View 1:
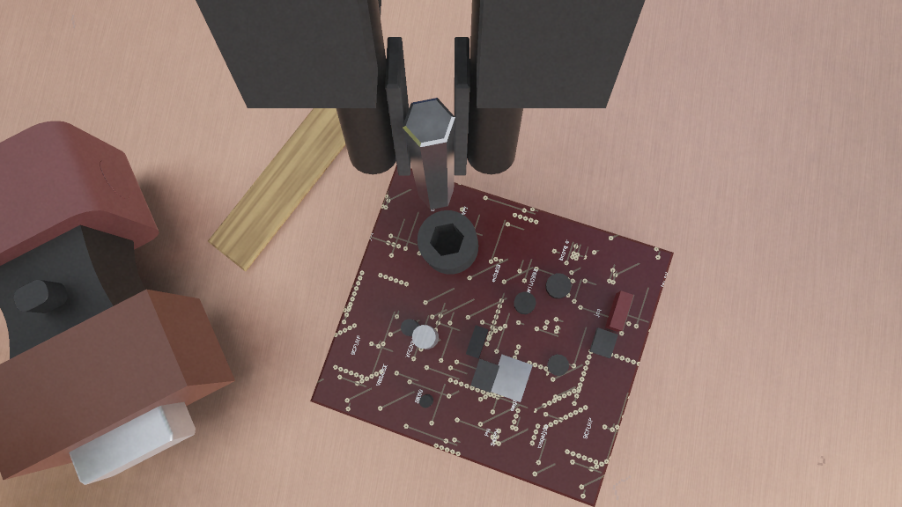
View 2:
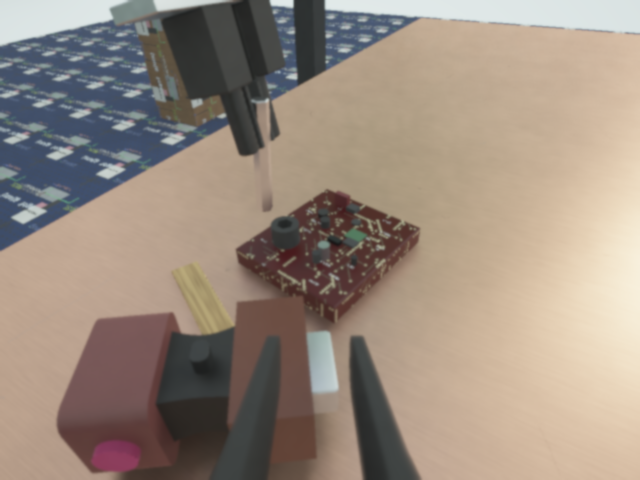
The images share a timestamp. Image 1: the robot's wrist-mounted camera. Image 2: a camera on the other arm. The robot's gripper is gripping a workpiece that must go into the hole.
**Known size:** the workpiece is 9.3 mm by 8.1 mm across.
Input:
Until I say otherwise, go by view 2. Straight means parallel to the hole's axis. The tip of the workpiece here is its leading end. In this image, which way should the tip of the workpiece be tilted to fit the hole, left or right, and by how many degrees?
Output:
Right, 4 degrees
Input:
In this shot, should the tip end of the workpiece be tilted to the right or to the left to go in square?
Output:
It should be tilted to the right.
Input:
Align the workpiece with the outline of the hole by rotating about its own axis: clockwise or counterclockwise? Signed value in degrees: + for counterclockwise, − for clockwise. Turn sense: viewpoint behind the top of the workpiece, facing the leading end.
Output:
-1
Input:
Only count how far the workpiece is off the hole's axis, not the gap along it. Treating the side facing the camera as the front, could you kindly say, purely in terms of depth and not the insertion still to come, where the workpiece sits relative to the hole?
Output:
Behind it
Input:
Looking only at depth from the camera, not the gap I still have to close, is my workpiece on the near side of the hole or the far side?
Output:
It's on the far side.
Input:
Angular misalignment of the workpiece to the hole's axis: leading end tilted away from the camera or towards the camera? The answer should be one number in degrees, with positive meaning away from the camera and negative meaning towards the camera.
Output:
-3
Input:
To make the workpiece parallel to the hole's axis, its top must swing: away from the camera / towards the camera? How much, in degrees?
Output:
towards, 3°
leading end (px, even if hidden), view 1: (436, 193)
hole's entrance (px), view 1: (446, 239)
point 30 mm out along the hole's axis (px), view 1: (435, 218)
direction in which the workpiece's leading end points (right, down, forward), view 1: [0.00, 0.12, 0.99]
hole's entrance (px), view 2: (284, 223)
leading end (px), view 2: (264, 208)
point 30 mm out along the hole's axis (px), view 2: (280, 178)
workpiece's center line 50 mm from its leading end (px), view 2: (260, 121)
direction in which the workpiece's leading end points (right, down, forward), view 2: [-0.03, 0.82, 0.57]
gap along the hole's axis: 9.5 mm
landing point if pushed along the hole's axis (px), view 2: (266, 222)
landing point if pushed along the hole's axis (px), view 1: (439, 201)
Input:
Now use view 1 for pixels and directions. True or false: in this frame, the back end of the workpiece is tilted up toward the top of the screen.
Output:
False
